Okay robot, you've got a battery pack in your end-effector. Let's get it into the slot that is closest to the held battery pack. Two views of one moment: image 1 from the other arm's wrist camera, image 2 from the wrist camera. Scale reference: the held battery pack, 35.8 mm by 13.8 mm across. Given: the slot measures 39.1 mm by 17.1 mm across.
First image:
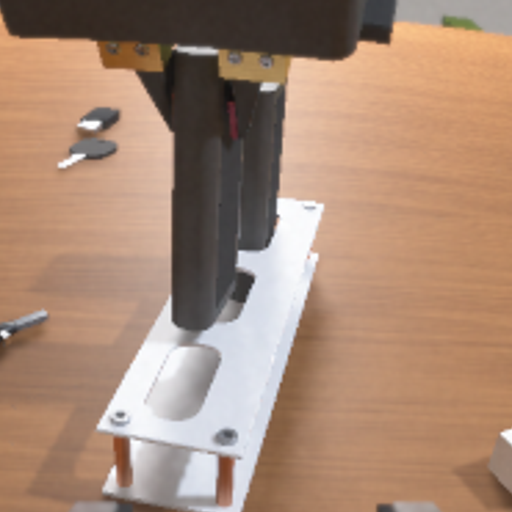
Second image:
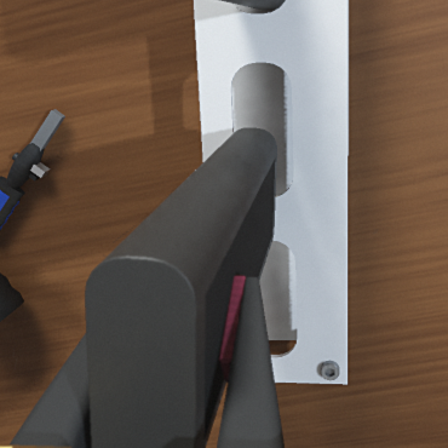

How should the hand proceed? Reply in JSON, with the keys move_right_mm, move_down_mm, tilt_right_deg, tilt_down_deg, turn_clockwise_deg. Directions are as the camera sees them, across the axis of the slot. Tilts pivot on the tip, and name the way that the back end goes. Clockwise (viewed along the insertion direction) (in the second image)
{"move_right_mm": 2.7, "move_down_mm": -15.7, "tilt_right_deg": 0, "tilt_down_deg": 0, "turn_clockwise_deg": -4}

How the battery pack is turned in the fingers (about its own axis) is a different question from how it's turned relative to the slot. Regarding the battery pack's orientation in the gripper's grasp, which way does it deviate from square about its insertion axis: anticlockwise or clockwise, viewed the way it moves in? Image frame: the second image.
Clockwise
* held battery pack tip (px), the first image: [205, 302]
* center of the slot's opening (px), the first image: [224, 292]
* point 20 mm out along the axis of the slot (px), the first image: [226, 242]
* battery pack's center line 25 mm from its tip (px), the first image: [207, 236]
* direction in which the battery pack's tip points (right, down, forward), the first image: [-0.06, 0.79, 0.61]
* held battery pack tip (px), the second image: [251, 190]
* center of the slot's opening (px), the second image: [262, 132]
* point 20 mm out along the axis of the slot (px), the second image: [251, 146]
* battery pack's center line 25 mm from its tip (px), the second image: [235, 219]
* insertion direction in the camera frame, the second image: [0.07, -0.23, 0.97]
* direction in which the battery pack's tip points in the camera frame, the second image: [0.07, -0.23, 0.97]
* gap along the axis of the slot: 5 mm
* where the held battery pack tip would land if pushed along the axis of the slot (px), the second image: [254, 185]
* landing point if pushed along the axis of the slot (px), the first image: [204, 314]
